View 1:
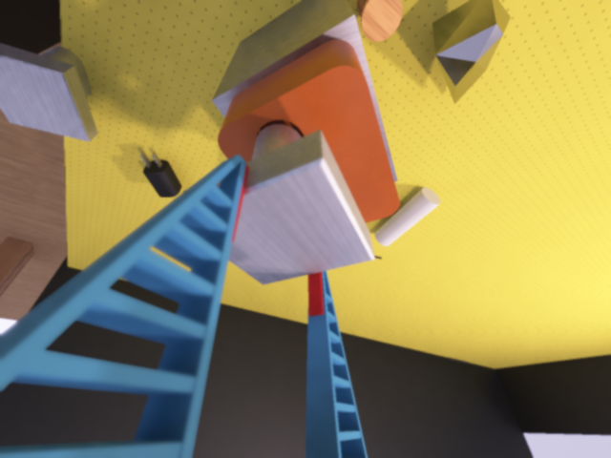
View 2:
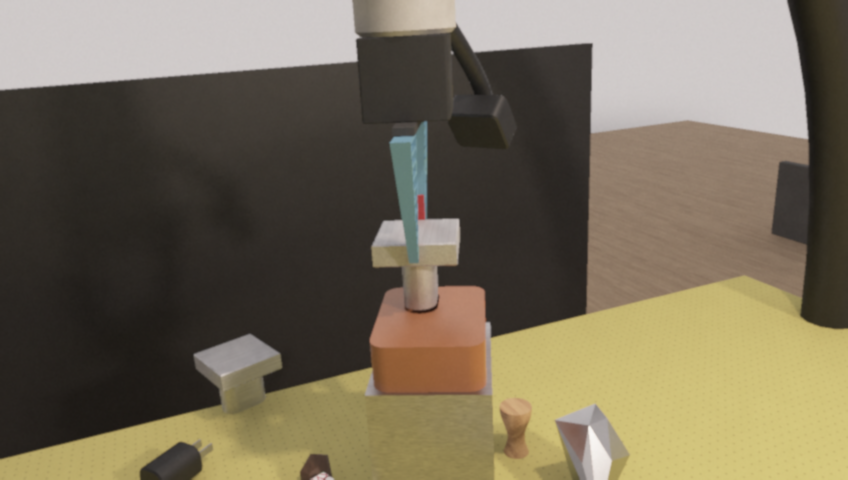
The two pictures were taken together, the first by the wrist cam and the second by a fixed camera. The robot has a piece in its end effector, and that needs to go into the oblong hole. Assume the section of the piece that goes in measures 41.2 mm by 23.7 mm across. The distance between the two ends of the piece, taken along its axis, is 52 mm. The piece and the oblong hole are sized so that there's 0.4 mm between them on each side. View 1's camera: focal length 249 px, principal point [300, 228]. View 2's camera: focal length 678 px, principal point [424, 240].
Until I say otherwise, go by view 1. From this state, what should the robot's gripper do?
It's lined up and straight, so guide it straight in.

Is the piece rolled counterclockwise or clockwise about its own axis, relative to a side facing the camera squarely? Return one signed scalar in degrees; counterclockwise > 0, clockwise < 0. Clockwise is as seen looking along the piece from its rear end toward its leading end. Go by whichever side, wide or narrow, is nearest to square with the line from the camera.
32
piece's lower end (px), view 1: [288, 160]
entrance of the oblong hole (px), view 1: [289, 156]
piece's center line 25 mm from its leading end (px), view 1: [286, 194]
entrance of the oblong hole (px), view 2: [422, 301]
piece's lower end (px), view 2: [421, 298]
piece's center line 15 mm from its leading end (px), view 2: [420, 279]
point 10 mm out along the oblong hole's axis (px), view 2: [421, 289]
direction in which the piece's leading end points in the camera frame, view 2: [0.06, 0.95, 0.31]
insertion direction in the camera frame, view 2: [0.05, 0.95, 0.31]
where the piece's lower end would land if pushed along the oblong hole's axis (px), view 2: [421, 301]
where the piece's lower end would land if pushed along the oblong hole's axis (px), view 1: [288, 156]

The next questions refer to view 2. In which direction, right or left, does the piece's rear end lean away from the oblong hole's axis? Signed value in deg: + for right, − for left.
0
